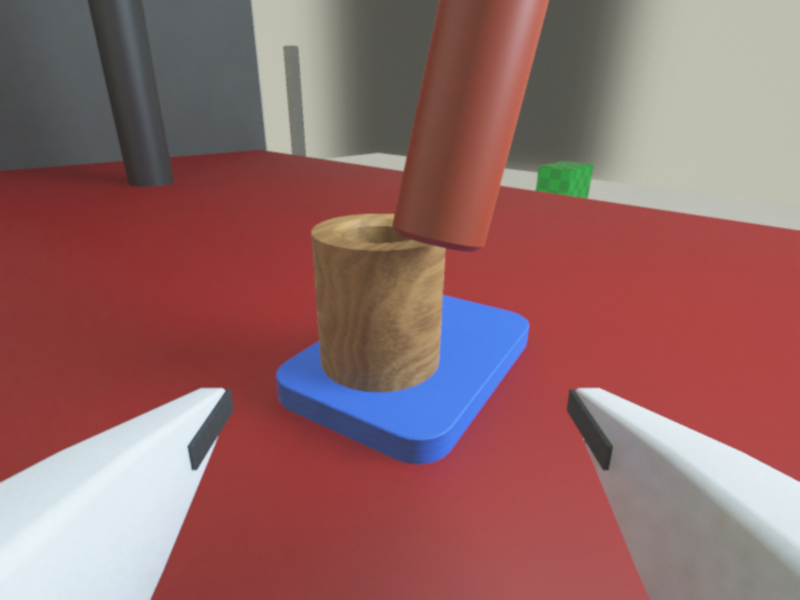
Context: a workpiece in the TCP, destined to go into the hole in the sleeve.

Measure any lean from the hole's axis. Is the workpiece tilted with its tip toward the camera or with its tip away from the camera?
It's tilted 10° with its tip toward the camera.

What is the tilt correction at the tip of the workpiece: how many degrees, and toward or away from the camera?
10° away from the camera

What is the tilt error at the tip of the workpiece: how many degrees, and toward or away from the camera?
10° toward the camera

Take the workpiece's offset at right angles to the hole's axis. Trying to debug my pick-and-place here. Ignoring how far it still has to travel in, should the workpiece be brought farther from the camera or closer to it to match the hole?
Farther

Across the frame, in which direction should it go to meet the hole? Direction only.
left

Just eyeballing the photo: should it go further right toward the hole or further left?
It should go further left.

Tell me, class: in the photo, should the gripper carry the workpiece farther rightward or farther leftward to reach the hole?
It should carry it farther leftward.

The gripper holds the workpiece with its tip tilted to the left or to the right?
The tip is tilted to the left.

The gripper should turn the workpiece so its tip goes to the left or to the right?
So the tip goes to the right.

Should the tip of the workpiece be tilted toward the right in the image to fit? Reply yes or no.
yes
